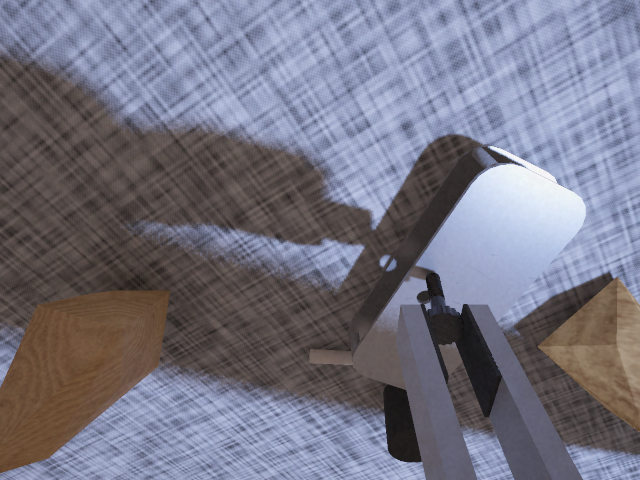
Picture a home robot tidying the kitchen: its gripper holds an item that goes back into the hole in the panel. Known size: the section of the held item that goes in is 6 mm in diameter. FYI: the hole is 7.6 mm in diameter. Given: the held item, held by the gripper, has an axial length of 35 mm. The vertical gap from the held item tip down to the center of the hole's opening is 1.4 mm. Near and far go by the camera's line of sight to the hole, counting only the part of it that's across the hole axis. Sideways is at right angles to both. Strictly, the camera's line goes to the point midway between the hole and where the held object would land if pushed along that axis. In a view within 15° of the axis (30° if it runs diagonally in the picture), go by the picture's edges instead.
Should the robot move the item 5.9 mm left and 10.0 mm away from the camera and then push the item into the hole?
No. Tilt the item's tail end 6° right and 7° away from the camera, pivoting on its tip. Then make that move, and push it straight in.
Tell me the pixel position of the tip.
[432, 278]
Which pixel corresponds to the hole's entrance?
[425, 297]
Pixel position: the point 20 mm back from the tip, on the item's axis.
[438, 305]
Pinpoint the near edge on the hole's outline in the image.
[422, 291]
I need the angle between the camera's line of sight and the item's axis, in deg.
32
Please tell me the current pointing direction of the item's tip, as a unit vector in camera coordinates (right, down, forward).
[0.13, -0.44, 0.89]
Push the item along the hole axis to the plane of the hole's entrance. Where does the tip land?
[431, 276]
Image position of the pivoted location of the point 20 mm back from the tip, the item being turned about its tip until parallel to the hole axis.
[444, 308]
